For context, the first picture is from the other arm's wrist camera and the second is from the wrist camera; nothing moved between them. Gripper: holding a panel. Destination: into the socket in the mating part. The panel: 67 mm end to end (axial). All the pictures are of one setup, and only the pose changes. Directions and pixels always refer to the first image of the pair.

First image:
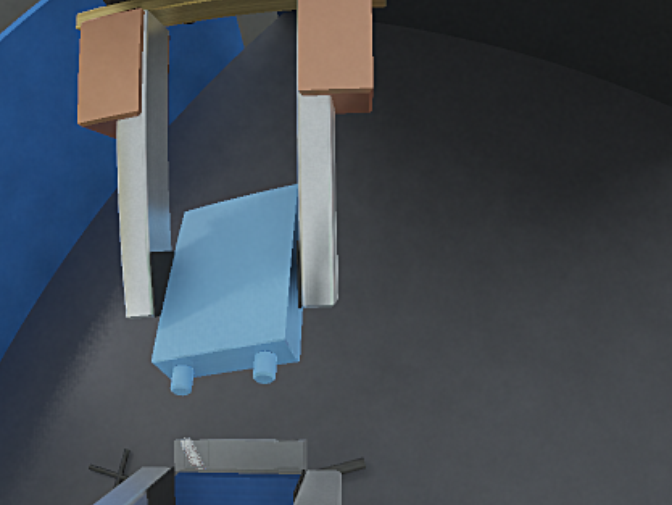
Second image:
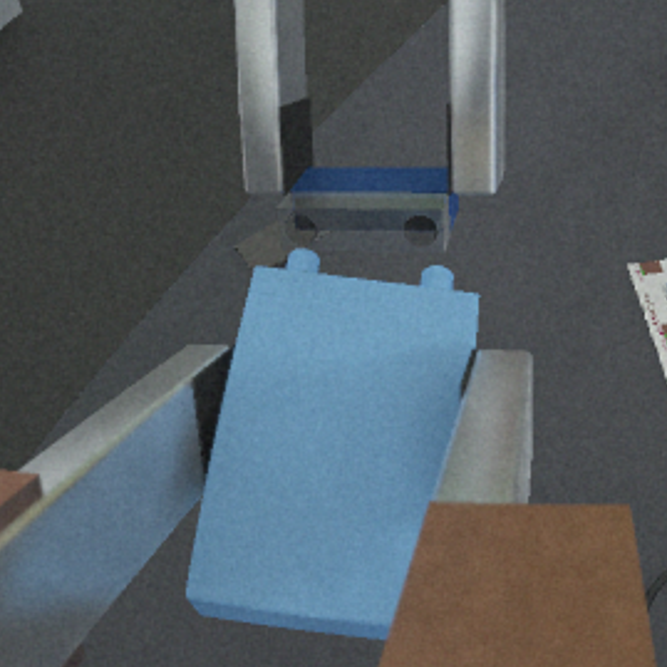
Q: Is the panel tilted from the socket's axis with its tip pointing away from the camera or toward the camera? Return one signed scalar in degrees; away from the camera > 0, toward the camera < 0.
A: -25

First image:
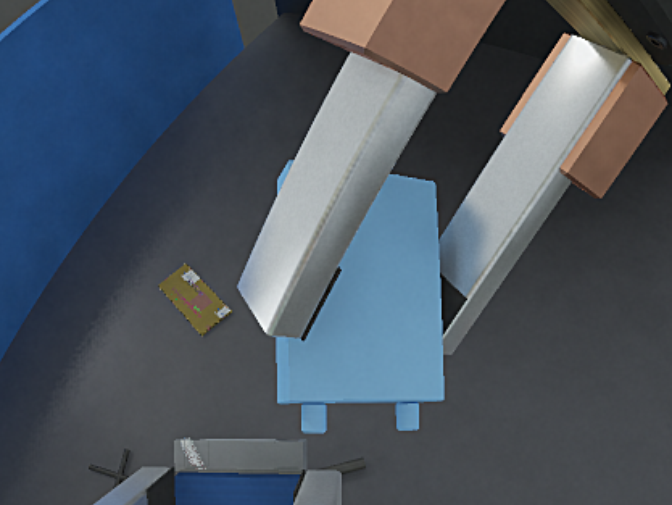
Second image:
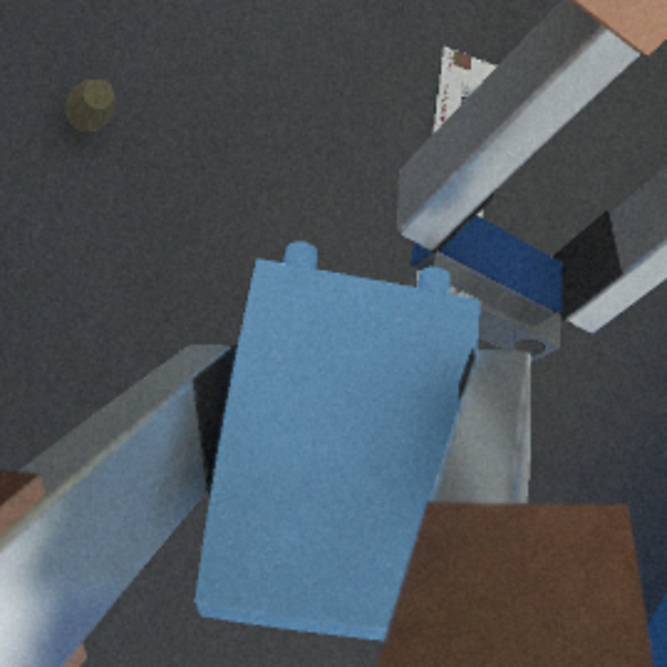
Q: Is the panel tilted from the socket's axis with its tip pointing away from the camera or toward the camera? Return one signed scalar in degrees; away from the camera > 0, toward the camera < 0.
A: -1

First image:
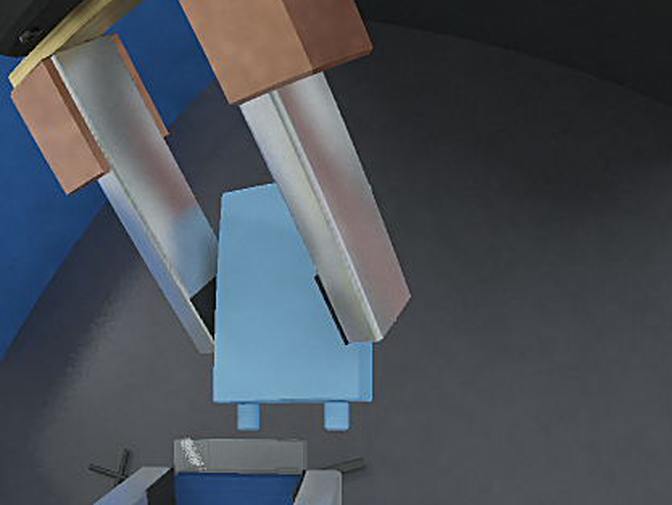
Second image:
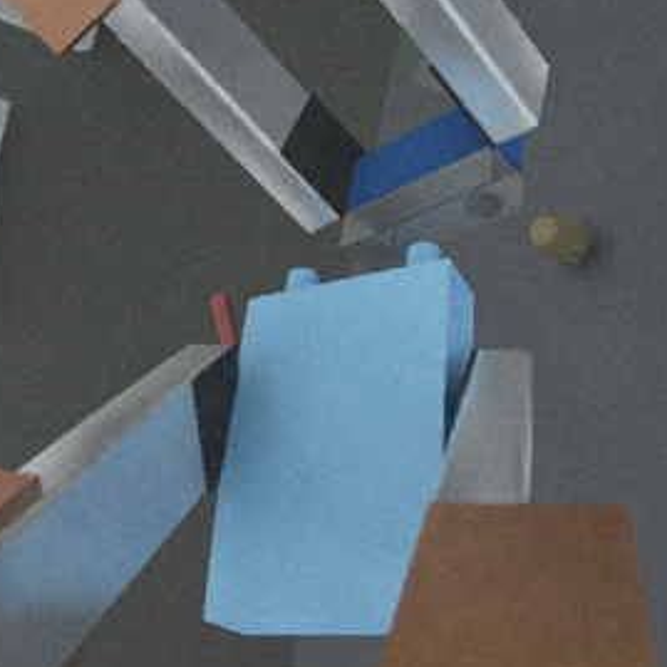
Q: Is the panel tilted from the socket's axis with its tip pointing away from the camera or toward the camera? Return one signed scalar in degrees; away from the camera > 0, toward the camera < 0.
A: -2
